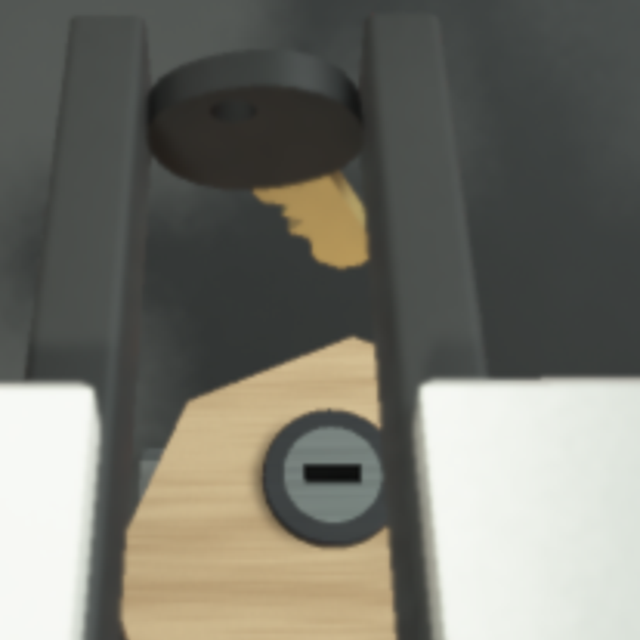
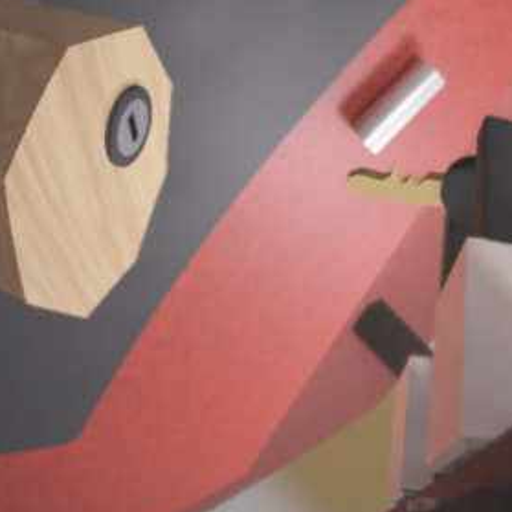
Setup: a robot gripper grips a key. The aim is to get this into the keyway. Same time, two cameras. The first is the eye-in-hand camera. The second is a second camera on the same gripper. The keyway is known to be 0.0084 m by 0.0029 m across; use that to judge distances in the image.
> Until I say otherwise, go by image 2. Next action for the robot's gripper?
Swing the key's rear end 7° toward the bottom of the picture and 19° away from the viewer, pivoting on its tip. Shift the key 2 mm toward the bottom of the picture and 1 mm toward the viewer. Then guide it straight in.
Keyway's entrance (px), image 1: (332, 473)
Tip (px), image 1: (349, 255)
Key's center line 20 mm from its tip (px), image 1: (294, 179)
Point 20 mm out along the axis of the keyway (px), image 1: (339, 415)
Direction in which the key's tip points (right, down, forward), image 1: [0.32, 0.49, 0.81]
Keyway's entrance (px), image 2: (133, 127)
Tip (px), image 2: (349, 178)
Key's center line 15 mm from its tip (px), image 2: (410, 186)
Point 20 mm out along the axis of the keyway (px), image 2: (201, 147)
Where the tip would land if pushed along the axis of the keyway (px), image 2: (137, 119)
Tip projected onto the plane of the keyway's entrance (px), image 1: (328, 456)
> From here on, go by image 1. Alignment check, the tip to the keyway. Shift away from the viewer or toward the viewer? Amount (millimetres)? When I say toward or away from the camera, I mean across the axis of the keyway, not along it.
3 mm toward
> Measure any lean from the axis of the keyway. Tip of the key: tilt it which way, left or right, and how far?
18° to the left
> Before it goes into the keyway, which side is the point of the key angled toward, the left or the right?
It's angled toward the right.
